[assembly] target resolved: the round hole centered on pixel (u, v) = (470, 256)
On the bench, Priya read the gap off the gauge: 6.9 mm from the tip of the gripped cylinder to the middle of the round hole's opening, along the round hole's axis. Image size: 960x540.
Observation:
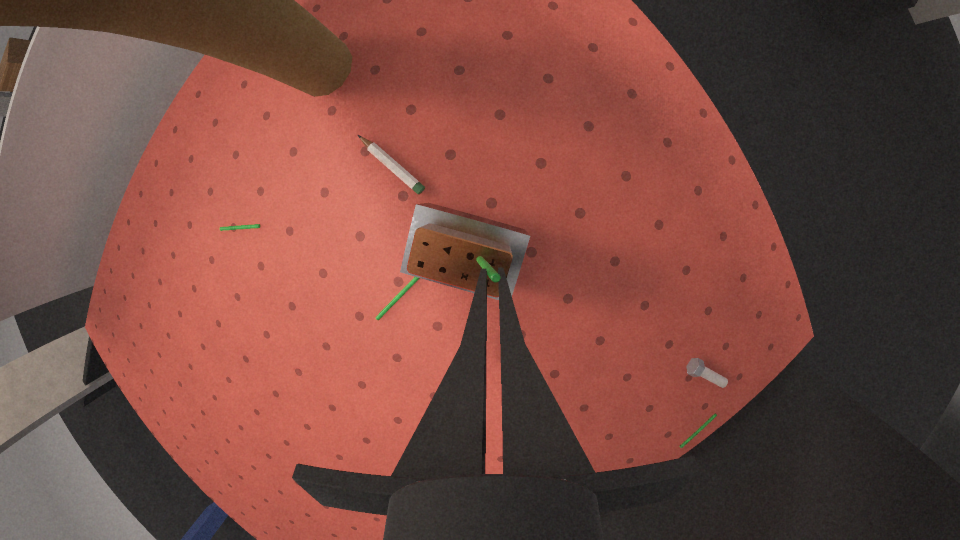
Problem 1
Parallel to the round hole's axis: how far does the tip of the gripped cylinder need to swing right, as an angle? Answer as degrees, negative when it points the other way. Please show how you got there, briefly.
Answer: Tip at [479, 259]
50 mm back along its center line: [491, 272]
If it were straight, that would be at [475, 276]
The difference has a component of 16.0 px right
At about 1.89 px/mm, that's 16.0 / 1.89 = 8.5 mm
Its rear end leans asin(8.5 / 50) = 10° that way, so its tip points left
Final answer: +10

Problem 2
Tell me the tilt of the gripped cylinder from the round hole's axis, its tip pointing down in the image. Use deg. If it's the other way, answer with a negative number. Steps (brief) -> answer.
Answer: Tip at [479, 259]
50 mm back along its center line: [491, 272]
If it were straight, that would be at [475, 276]
The difference has a component of 3.5 px up in the image
At about 1.85 px/mm, that's 3.5 / 1.85 = 1.9 mm
Its rear end leans asin(1.9 / 50) = 2° that way, so its tip points down in the image
Final answer: +2
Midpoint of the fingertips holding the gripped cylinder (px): [492, 272]
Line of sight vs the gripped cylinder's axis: 11 degrees
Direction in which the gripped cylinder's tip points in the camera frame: [-0.13, -0.18, 0.97]
